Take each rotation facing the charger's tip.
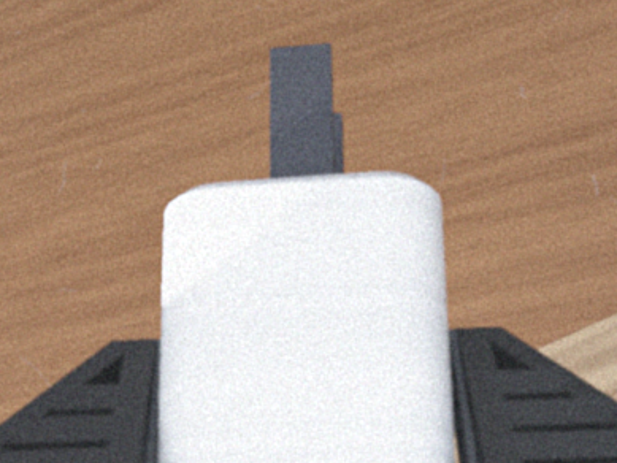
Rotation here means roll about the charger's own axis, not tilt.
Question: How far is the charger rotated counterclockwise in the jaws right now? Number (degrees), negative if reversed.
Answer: -6
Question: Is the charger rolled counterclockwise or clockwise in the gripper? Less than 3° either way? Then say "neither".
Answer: Clockwise
